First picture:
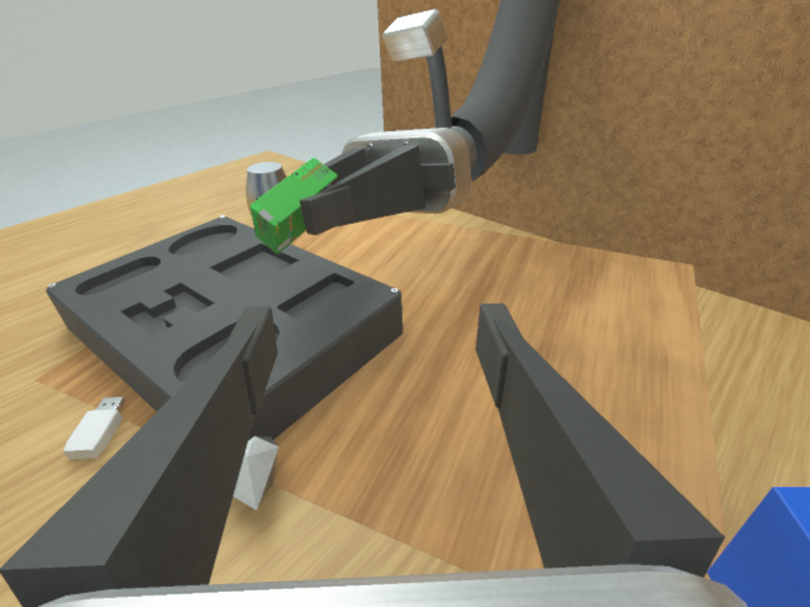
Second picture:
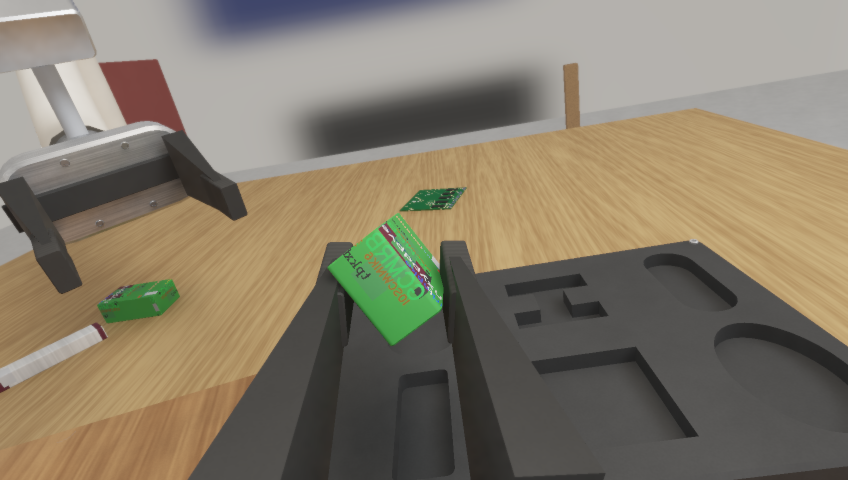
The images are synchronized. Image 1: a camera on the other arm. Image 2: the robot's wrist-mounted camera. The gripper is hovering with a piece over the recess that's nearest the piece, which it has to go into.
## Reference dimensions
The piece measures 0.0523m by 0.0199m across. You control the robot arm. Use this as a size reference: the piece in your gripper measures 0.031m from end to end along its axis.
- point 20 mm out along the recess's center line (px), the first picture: [312, 269]
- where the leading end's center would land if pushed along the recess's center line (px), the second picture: [445, 415]

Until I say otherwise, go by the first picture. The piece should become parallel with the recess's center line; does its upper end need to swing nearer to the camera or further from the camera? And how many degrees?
further, 32°
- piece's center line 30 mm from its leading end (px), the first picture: [295, 190]
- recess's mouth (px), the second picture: [423, 417]
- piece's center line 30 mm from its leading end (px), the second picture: [369, 237]

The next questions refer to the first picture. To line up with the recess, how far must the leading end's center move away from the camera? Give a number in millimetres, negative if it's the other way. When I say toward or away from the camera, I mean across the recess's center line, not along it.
-7.6

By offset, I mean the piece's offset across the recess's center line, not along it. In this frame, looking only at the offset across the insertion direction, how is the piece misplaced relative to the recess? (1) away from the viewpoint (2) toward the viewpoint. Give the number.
1
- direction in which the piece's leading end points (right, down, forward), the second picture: [0.62, 0.78, 0.08]
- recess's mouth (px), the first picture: [317, 294]
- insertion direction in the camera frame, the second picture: [0.17, 0.90, 0.40]
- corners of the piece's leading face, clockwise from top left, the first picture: [255, 235], [313, 189], [334, 206], [277, 254]
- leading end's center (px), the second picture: [422, 303]
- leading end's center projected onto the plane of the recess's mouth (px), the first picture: [308, 289]
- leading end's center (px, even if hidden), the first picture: [296, 220]

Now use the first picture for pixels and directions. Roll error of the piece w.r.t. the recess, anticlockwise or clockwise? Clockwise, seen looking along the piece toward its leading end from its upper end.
anticlockwise

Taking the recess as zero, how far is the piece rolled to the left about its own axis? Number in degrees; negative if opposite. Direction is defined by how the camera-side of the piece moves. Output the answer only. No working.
-3

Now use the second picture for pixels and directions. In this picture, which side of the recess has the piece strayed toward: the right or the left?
It has strayed toward the right.

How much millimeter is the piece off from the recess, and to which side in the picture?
9.0 mm to the right
